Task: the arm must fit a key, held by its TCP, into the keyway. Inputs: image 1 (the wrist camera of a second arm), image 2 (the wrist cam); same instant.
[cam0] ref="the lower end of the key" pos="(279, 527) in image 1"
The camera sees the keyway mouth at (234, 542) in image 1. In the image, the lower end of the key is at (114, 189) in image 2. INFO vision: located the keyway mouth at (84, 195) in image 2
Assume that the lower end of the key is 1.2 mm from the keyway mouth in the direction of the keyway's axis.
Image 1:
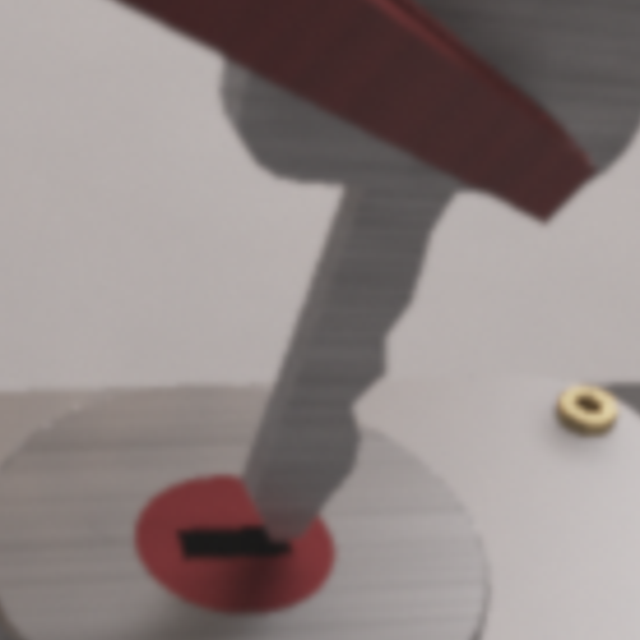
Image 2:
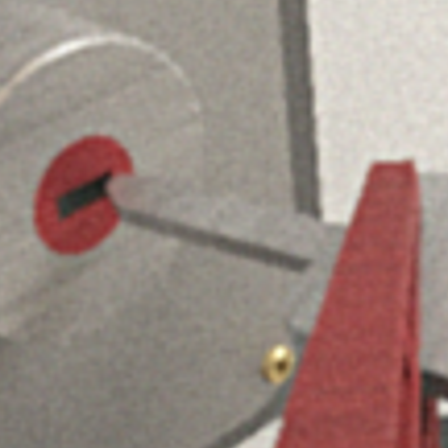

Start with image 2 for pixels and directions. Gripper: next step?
Tilt the key's tail end 7° down in the image and 6° towards the camera, pivoting on its tip. Twist it 8° clockwise, as seen from its tail end. Move the key 0.2 cm down in the image and 0.2 cm towards the camera. Then push it straight in.
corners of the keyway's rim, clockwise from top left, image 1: (175, 529), (284, 524), (294, 555), (183, 561)
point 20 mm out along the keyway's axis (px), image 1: (277, 273)
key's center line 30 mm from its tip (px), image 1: (437, 101)
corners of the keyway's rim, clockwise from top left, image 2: (54, 197), (110, 168), (114, 193), (58, 222)
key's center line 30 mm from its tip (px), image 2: (383, 262)
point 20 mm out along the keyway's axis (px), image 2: (236, 264)
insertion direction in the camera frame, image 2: [-0.81, -0.30, 0.51]
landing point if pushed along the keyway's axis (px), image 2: (106, 185)
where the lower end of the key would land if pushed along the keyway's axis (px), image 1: (277, 542)
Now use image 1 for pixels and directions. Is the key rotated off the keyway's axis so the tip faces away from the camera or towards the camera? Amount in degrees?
towards, 4°
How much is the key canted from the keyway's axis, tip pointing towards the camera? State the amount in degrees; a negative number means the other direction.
+4
